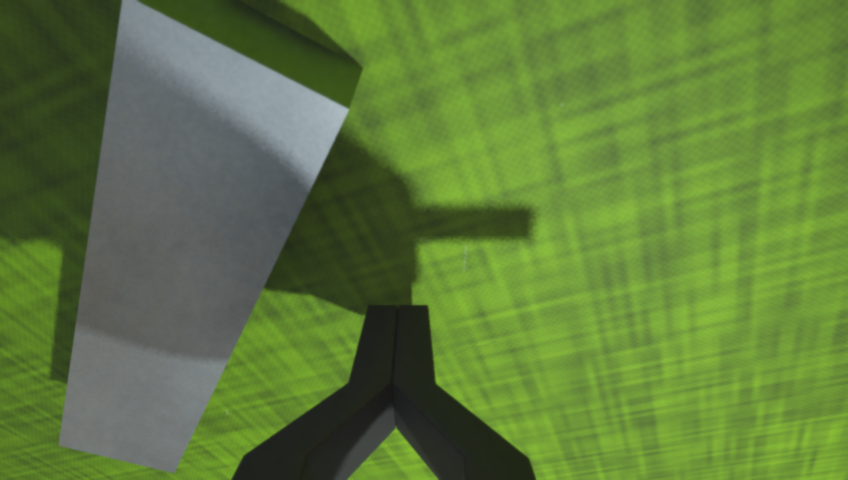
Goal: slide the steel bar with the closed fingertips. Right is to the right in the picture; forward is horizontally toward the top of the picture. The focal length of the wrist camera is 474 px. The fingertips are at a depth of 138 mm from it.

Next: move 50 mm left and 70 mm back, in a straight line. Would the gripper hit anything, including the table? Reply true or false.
false
